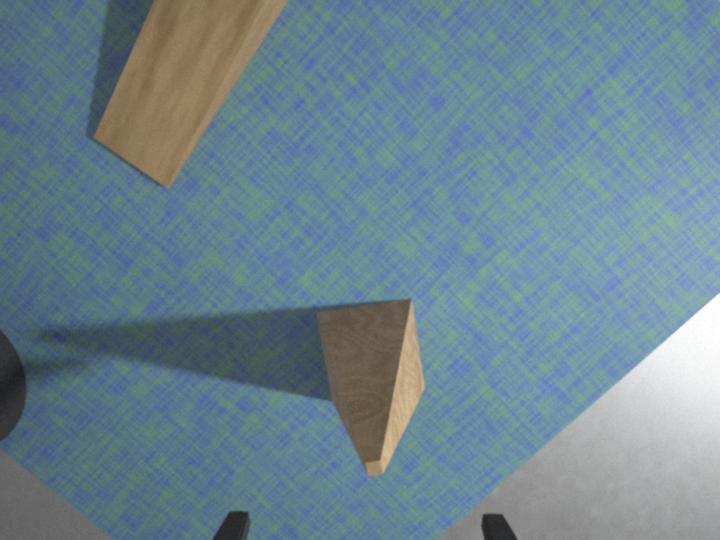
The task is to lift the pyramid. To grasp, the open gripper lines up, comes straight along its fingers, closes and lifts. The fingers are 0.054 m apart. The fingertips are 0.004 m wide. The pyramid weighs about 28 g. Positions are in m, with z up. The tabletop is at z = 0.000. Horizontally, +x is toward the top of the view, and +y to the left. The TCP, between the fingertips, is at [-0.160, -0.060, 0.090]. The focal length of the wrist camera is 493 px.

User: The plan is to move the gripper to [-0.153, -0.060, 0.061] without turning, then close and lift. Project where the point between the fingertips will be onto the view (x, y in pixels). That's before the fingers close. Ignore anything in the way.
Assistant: [363, 428]

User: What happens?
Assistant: It's held firmly, and lifts cleanly.

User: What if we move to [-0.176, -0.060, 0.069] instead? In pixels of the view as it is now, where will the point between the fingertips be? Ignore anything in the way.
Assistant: [362, 518]

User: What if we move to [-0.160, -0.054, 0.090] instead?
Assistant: [339, 518]
